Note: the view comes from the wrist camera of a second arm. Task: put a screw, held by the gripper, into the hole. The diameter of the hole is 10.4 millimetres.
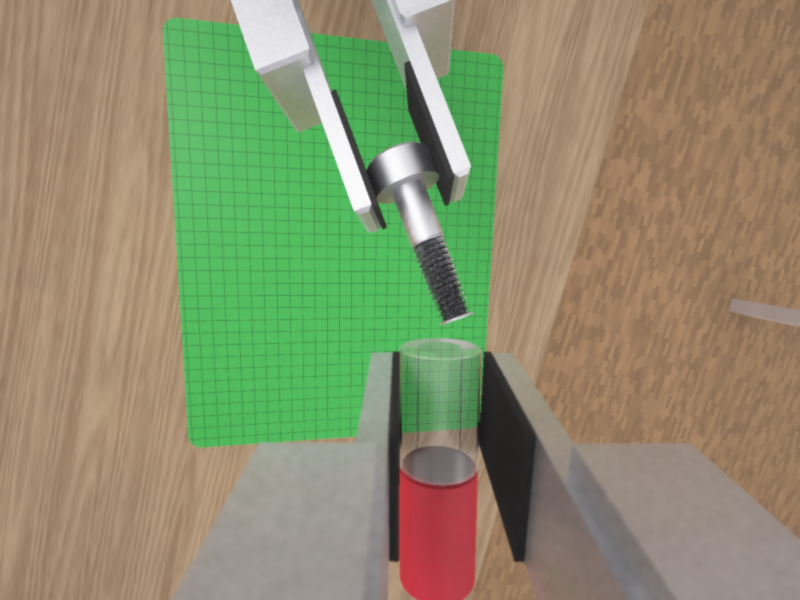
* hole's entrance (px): (440, 347)
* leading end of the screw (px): (457, 319)
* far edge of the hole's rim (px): (440, 341)
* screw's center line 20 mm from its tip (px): (431, 252)
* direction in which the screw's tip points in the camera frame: [0.34, 0.94, -0.08]
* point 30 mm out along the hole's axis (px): (442, 216)
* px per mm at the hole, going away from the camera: 1.1
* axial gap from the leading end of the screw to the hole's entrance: 3.0 mm
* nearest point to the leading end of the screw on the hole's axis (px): (440, 334)
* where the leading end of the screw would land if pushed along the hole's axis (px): (456, 330)
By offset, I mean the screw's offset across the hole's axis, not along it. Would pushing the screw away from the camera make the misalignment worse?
Yes
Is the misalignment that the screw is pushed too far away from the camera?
Yes
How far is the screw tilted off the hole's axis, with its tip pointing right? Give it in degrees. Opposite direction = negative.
21
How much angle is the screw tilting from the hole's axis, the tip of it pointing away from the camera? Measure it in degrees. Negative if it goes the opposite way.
-10
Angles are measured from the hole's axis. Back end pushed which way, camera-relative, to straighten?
Toward the camera.
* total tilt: 24°
